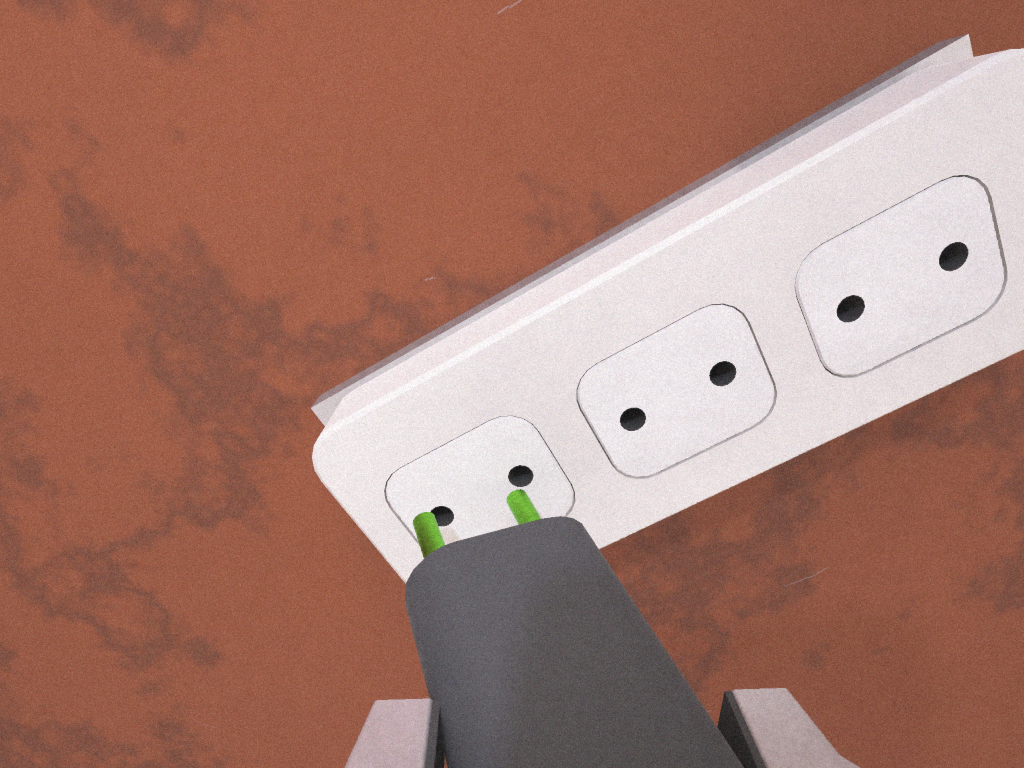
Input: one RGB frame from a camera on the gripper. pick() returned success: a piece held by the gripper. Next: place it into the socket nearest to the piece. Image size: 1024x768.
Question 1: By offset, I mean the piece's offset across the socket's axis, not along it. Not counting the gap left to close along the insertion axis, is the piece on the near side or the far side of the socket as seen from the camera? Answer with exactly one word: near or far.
near
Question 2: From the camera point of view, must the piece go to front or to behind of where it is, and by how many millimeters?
To behind, 0.9 mm
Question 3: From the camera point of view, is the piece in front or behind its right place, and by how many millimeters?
In front, 0.9 mm
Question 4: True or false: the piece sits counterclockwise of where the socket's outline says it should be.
False.
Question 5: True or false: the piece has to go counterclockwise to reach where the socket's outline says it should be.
True.
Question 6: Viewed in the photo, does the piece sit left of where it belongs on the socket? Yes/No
Yes
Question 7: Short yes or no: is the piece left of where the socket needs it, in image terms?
Yes
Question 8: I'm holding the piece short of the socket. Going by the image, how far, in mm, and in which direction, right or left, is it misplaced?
1.9 mm, left
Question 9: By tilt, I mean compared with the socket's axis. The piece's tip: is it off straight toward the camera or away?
Toward, by 9°.
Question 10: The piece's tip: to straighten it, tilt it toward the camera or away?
Away, by 9°.
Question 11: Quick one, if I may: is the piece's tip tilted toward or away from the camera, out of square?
Toward
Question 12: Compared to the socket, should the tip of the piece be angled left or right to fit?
Right.
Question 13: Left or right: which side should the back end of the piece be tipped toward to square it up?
Left
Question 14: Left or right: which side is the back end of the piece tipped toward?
Right
